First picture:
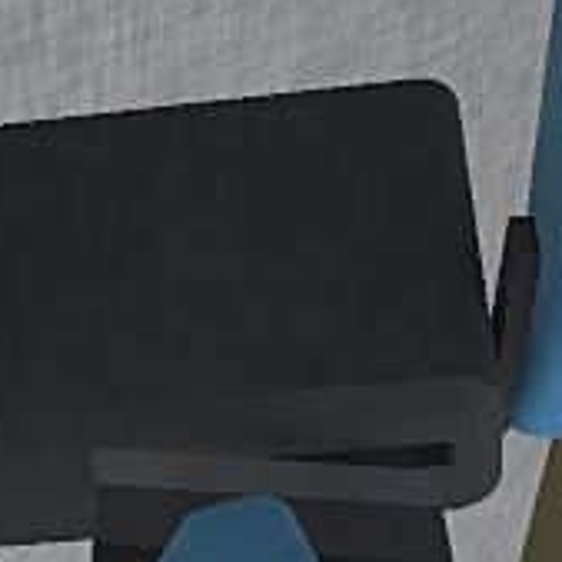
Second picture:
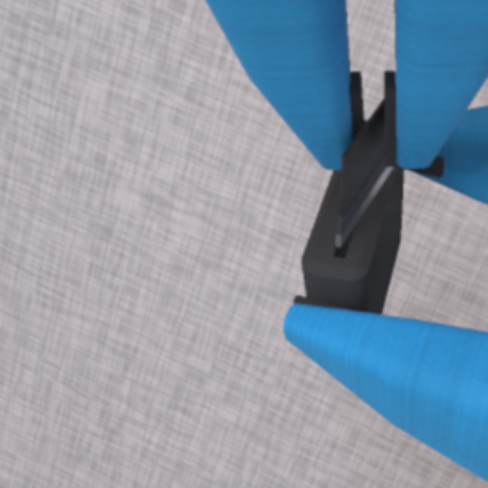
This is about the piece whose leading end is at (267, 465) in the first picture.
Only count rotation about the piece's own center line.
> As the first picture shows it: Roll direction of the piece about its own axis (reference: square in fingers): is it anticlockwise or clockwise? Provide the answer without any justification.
clockwise
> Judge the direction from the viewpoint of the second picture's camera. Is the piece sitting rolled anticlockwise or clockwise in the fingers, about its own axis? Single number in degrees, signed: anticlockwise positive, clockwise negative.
-27
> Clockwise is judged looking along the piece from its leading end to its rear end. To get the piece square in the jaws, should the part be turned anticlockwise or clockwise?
clockwise
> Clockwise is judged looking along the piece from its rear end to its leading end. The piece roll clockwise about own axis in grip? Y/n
yes
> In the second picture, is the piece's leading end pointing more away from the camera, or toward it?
away
